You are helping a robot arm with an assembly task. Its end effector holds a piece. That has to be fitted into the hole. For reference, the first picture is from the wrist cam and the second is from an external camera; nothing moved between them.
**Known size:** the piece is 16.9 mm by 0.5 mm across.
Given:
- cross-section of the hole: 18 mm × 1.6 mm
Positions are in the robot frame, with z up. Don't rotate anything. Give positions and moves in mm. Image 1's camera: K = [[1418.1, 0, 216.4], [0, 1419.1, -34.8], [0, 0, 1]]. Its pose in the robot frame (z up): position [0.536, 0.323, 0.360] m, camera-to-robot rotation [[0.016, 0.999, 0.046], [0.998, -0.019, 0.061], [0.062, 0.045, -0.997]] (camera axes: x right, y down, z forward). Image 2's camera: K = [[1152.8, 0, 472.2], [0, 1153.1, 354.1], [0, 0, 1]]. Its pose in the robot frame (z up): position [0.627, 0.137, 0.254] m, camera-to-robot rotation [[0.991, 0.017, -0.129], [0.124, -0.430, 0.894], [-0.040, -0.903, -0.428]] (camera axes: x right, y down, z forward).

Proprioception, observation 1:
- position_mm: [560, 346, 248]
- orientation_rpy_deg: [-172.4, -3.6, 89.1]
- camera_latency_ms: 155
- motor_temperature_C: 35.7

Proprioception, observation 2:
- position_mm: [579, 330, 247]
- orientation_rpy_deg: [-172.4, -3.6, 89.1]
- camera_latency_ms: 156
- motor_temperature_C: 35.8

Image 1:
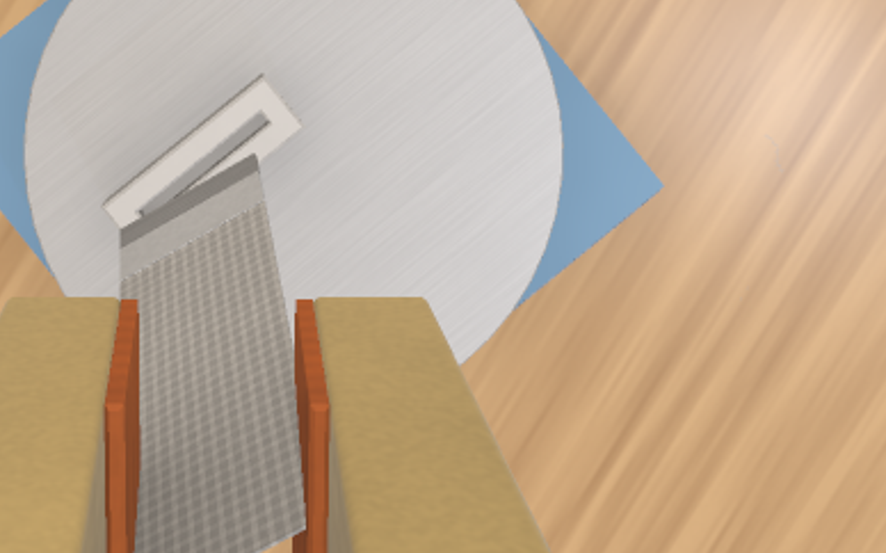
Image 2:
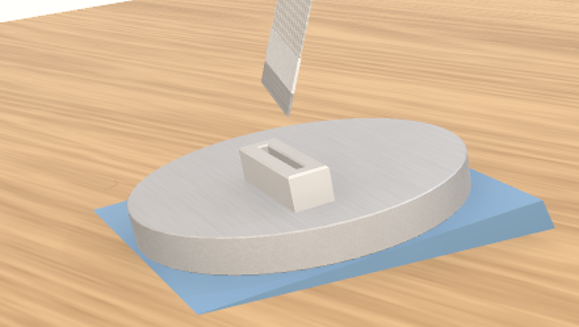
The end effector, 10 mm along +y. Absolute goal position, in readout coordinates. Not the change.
[579, 340, 247]
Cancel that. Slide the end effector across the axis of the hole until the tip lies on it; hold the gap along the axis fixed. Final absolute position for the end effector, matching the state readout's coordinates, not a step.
[578, 332, 247]
